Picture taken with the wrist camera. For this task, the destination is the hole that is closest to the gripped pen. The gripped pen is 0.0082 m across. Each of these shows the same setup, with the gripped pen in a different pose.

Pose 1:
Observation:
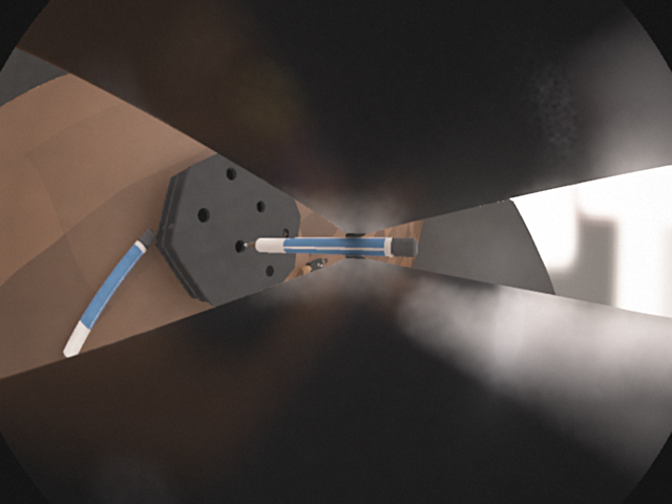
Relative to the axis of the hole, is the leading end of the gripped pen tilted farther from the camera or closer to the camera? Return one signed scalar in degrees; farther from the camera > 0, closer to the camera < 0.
0
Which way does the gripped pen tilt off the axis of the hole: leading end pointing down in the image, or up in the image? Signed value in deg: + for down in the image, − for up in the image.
0
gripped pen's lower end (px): (244, 245)
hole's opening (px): (240, 246)
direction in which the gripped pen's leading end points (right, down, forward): [-0.88, -0.02, 0.48]
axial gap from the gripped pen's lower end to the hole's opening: 0.2 mm

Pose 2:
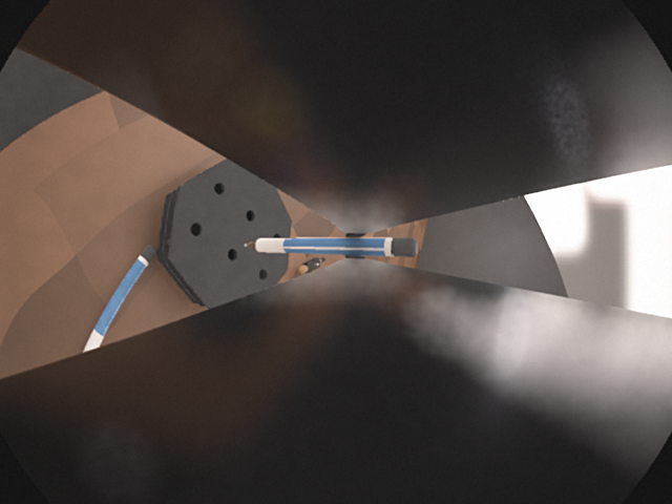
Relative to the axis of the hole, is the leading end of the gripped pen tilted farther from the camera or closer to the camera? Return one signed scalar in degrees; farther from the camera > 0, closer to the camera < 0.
-3
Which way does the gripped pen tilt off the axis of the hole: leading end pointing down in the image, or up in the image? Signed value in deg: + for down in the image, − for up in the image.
-2
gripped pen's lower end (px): (244, 245)
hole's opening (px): (232, 254)
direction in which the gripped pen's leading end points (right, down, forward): [-0.88, -0.02, 0.47]
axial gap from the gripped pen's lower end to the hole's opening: 15.7 mm

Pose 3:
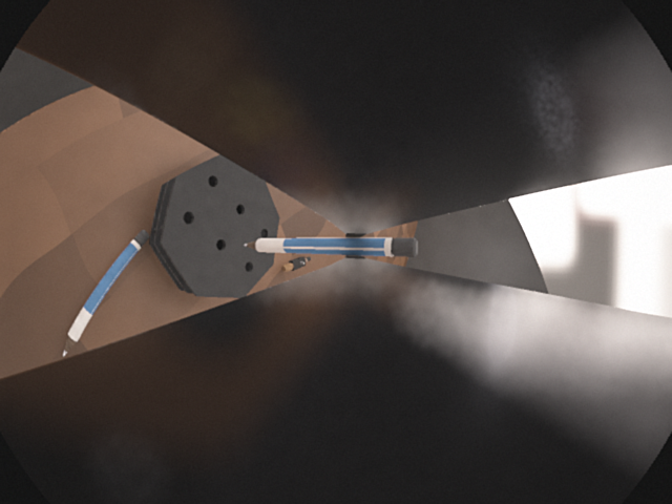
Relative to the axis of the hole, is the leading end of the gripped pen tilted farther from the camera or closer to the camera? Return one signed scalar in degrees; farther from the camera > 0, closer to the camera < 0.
0
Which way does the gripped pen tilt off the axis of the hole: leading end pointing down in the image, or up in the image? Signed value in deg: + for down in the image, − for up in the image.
0
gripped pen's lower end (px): (244, 245)
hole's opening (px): (221, 245)
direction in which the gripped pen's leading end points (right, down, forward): [-0.88, -0.02, 0.47]
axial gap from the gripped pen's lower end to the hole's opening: 27.7 mm

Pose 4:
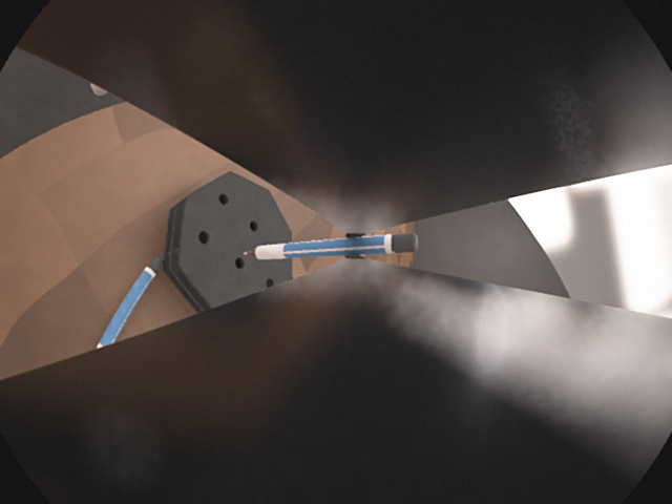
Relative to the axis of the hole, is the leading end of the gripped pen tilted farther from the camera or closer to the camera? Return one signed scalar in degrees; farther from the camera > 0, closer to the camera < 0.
1
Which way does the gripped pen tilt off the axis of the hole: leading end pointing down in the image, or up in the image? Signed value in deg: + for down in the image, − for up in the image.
-6
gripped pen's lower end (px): (244, 253)
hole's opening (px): (239, 263)
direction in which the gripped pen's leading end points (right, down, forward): [-0.88, 0.05, 0.47]
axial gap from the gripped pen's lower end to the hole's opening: 13.8 mm

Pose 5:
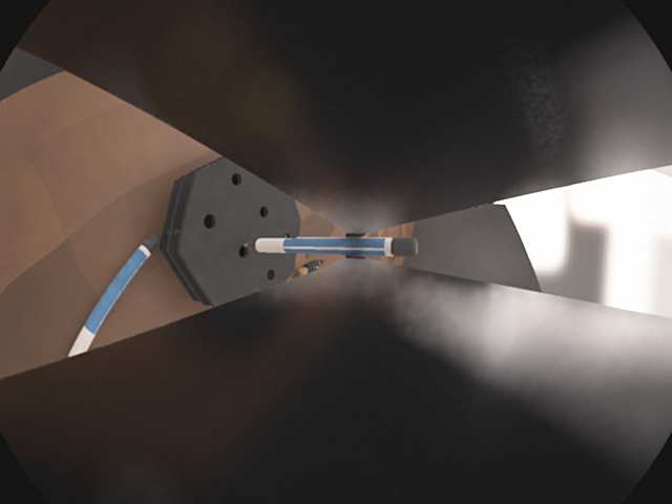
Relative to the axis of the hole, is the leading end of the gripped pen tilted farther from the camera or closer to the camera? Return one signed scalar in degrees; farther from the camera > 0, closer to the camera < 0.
3
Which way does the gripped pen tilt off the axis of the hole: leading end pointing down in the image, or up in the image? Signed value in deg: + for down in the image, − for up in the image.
2
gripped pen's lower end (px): (244, 245)
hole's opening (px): (243, 251)
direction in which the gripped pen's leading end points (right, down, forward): [-0.88, -0.02, 0.47]
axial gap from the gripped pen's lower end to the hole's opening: 0.2 mm

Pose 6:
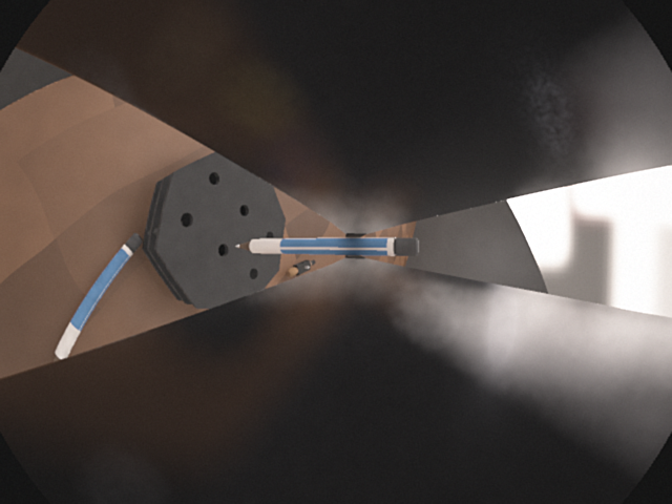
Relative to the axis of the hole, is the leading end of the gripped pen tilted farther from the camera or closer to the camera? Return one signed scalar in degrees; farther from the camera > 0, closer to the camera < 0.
-4
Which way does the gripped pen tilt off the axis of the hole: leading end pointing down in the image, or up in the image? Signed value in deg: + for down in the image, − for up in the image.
1
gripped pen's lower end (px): (236, 246)
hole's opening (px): (223, 250)
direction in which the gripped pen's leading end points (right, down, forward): [-0.92, -0.01, 0.39]
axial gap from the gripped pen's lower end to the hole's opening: 11.2 mm

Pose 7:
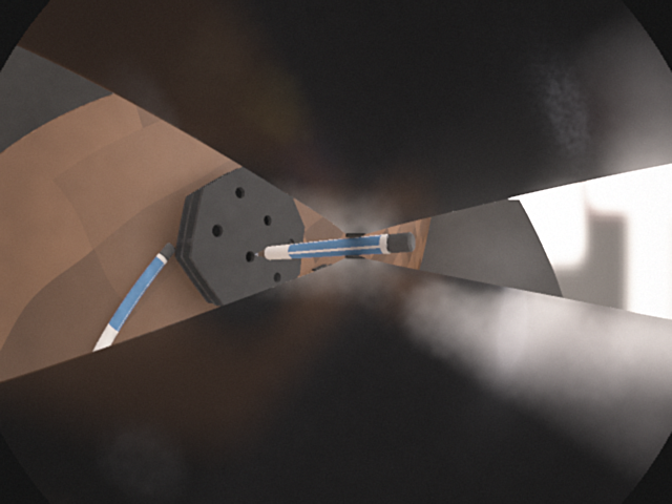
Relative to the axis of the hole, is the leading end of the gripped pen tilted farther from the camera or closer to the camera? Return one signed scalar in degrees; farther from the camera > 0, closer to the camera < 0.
5
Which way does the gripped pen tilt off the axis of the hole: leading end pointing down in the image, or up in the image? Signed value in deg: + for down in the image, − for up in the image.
3
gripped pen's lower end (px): (255, 254)
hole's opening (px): (250, 256)
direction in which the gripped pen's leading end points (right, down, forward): [-0.81, 0.05, 0.59]
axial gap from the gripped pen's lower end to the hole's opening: 11.5 mm

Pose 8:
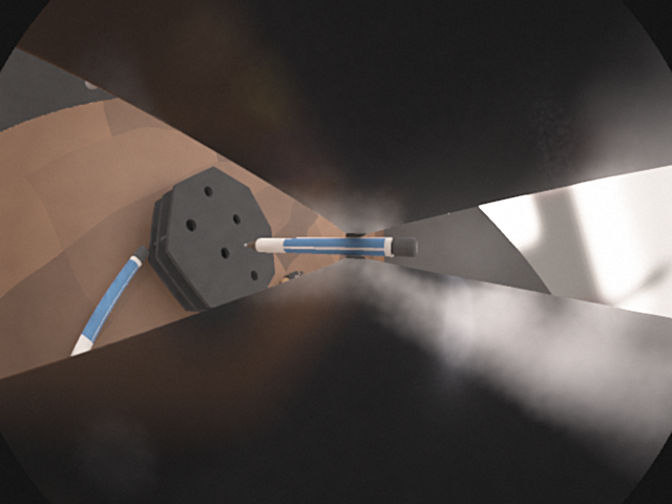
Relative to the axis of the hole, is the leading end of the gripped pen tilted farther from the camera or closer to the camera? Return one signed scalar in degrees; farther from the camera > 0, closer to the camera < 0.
12
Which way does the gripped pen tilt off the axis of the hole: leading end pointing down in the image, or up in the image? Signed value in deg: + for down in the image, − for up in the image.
-13
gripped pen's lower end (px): (244, 245)
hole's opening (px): (225, 253)
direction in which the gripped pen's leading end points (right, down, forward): [-0.88, -0.02, 0.47]
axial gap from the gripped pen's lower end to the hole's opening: 21.4 mm
